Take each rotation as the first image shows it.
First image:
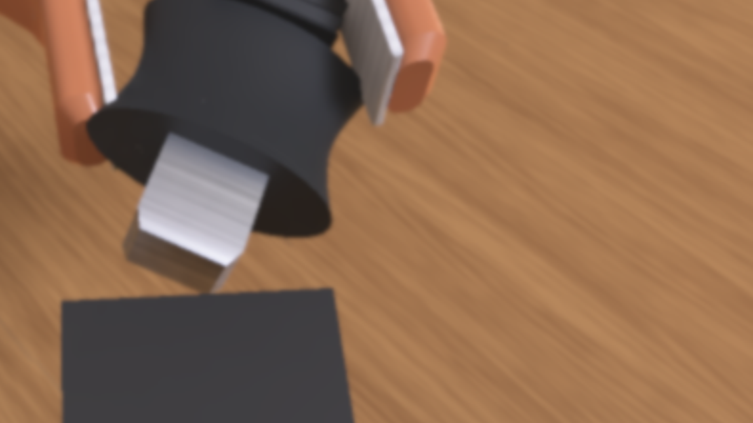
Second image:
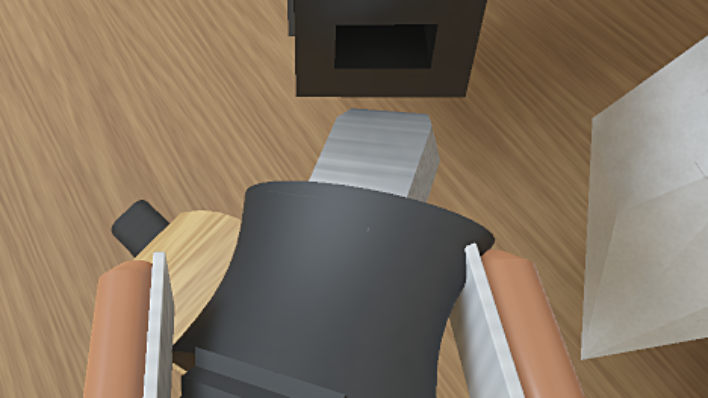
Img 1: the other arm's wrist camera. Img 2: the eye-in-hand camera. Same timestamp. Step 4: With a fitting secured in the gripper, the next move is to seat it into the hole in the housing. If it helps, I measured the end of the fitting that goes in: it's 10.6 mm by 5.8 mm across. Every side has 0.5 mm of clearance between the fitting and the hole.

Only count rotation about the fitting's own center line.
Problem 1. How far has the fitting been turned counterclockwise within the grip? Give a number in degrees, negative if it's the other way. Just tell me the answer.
-20.7
